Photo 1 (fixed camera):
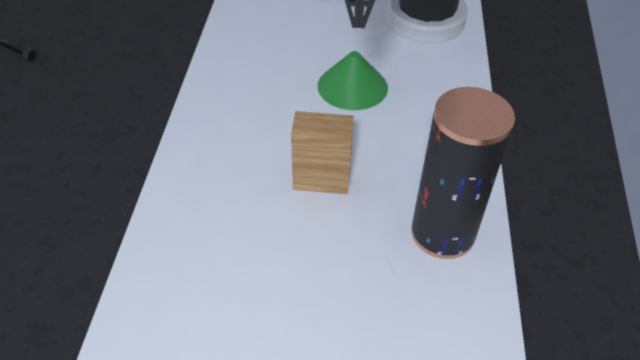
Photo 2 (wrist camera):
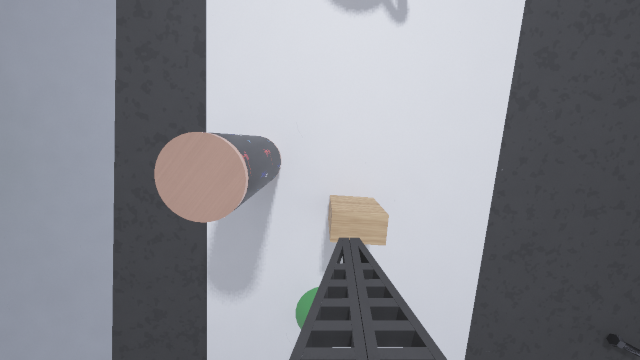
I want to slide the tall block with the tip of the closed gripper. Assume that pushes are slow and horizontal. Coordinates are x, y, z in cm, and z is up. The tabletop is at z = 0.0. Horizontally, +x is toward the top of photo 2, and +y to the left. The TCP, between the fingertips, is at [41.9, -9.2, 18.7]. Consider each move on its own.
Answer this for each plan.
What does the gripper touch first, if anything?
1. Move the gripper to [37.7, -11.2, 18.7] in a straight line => Nothing
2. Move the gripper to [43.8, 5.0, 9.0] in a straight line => The can
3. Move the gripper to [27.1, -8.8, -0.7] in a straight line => The cone
